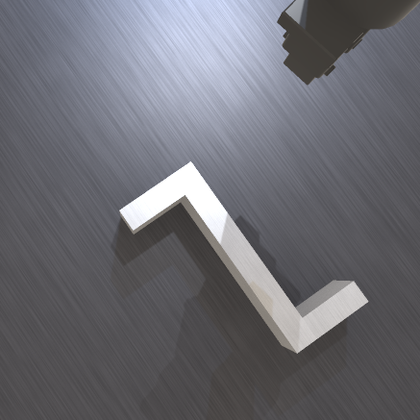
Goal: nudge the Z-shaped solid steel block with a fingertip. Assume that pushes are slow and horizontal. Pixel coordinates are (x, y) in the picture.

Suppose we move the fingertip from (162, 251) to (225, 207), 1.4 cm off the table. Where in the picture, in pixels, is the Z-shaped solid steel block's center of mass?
(237, 256)

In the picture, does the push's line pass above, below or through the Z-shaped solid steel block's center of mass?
Above it

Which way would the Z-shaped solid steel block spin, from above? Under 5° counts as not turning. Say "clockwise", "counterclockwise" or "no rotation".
clockwise
